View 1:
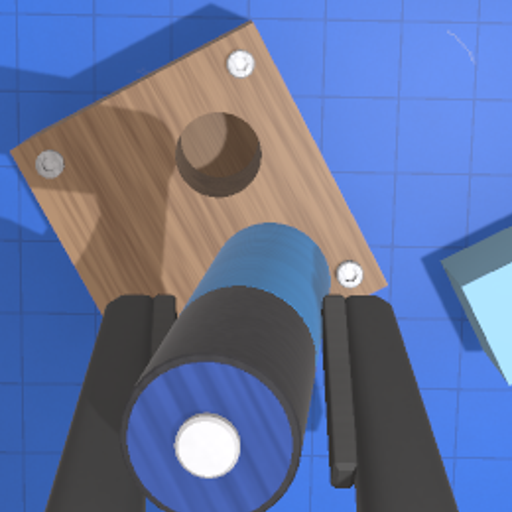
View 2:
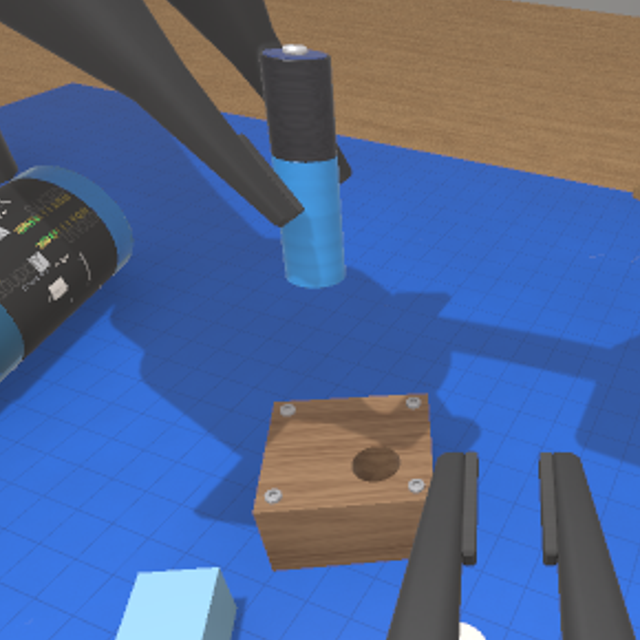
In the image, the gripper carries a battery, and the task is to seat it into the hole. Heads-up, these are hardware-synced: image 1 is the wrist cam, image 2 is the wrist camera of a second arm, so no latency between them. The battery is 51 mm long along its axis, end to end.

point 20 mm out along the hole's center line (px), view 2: (370, 419)
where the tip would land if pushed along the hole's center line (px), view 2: (350, 473)
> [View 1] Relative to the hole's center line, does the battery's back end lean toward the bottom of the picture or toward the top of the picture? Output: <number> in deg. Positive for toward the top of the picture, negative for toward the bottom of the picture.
-1
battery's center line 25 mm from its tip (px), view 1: (247, 343)
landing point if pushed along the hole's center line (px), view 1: (256, 183)
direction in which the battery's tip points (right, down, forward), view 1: [0.12, -0.18, 0.98]
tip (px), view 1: (271, 280)
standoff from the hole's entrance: 73.7 mm
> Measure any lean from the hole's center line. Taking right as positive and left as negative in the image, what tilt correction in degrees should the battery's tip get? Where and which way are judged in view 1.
-8°
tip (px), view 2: (316, 276)
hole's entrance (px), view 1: (218, 155)
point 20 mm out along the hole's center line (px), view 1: (217, 171)
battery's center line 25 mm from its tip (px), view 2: (306, 175)
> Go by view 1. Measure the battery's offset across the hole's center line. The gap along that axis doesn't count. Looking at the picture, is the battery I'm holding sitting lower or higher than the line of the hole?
lower
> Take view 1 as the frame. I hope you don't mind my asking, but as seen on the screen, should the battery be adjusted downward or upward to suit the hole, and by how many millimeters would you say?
Upward, 5.3 mm
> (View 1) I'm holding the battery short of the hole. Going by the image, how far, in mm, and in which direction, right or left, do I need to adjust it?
7.0 mm, left
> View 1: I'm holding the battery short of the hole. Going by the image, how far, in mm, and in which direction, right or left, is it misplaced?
7.0 mm, right
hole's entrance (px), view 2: (376, 463)
